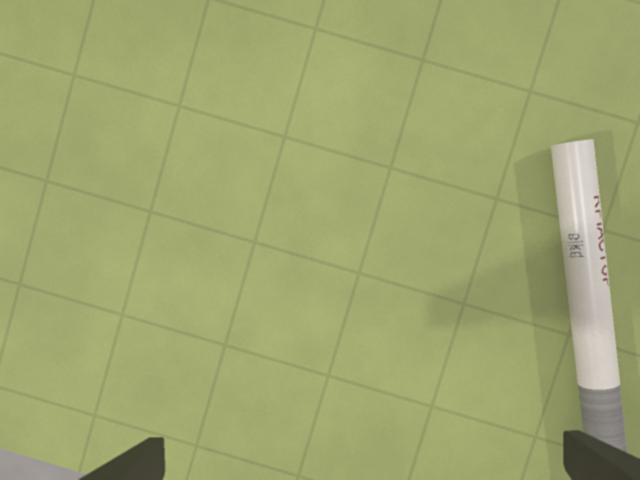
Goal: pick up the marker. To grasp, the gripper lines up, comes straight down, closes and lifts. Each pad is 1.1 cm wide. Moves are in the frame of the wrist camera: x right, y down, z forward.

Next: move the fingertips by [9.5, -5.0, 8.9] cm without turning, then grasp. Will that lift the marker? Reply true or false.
true

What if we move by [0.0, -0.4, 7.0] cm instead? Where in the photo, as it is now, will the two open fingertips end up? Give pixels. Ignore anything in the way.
[211, 378] and [488, 372]

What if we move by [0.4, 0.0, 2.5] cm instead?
[198, 425] and [542, 419]

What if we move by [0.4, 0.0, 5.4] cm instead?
[215, 400] and [512, 395]

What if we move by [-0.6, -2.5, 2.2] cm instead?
[161, 345] and [512, 338]
